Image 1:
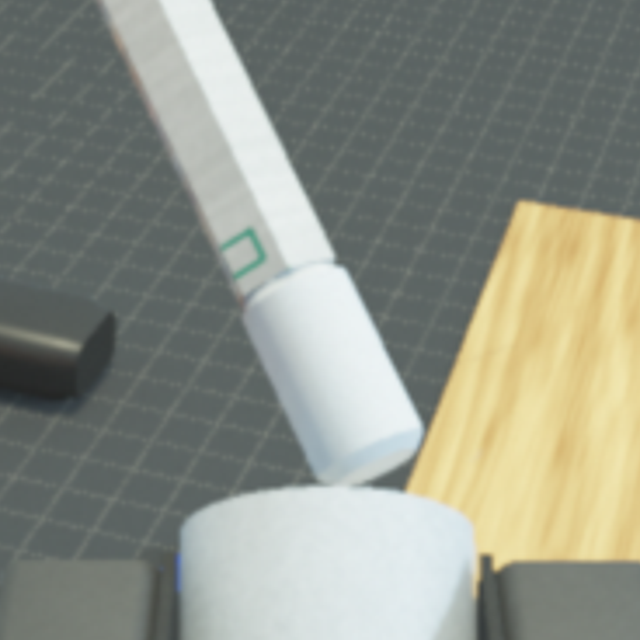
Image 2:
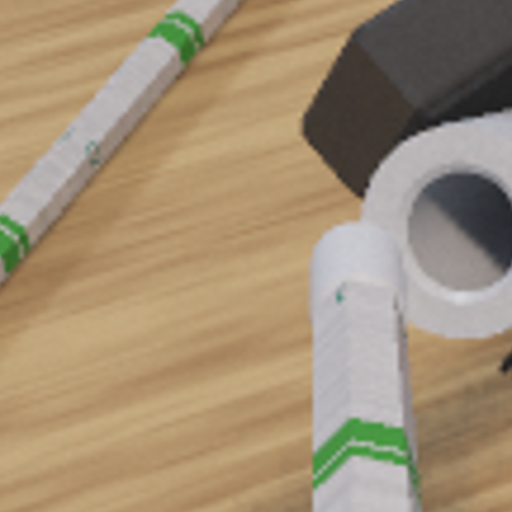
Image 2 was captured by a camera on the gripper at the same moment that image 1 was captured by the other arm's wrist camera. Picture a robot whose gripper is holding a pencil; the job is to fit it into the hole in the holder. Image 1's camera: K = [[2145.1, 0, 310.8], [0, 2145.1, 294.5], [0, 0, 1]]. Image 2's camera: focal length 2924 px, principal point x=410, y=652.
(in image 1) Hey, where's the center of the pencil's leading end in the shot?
x=376, y=468
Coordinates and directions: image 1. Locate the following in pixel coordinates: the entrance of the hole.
x=327, y=536
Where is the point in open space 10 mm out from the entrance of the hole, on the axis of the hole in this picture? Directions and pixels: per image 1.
x=326, y=394
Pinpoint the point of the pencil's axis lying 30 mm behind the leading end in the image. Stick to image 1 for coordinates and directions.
x=201, y=103
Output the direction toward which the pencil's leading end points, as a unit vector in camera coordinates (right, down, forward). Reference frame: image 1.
[0.42, 0.87, -0.26]
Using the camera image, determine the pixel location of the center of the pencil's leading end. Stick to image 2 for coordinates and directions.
x=356, y=261
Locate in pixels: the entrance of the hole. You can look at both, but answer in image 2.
x=460, y=233
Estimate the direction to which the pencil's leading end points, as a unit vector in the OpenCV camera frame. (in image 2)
[-0.03, -0.47, 0.88]
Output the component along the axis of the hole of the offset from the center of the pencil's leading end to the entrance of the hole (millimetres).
7.1 mm
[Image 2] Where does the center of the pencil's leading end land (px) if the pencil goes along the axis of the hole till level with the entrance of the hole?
x=386, y=251
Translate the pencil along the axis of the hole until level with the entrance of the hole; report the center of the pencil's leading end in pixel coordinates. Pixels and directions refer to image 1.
x=377, y=565
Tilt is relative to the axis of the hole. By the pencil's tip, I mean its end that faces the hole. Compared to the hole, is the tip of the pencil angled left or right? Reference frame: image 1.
Right.
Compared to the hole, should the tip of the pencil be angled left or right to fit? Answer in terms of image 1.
Left.
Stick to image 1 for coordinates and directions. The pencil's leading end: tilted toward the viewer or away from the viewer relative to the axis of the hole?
Away
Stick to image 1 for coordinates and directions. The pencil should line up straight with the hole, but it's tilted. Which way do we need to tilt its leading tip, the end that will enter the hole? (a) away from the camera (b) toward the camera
b
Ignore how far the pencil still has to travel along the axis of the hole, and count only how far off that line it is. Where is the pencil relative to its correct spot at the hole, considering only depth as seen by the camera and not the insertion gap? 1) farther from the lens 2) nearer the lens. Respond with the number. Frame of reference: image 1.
1
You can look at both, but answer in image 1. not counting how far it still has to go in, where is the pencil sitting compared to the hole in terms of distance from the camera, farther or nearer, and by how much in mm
farther, 6.6 mm
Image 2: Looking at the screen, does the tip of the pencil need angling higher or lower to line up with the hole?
Lower
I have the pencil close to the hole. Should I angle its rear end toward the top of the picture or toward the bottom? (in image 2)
Top
